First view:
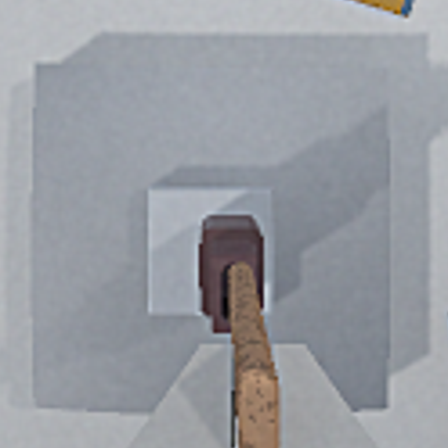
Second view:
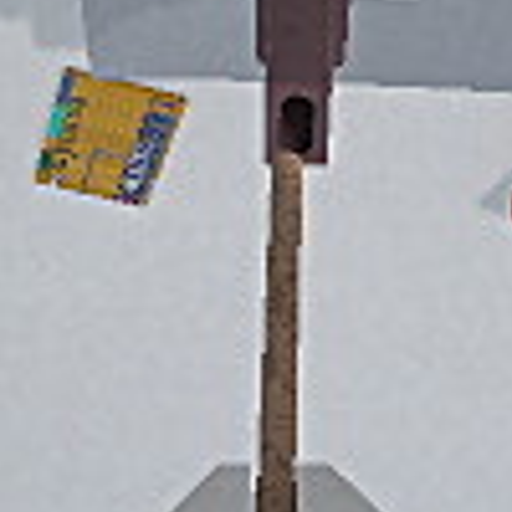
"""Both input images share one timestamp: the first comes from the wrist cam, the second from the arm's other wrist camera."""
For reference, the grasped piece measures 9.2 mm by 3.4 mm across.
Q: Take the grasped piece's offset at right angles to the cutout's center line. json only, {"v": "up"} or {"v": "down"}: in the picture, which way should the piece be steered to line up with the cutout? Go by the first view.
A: {"v": "down"}
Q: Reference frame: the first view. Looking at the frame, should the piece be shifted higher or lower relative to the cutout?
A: Lower
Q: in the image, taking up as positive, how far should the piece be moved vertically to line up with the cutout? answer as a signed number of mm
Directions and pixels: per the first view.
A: -1.7 mm
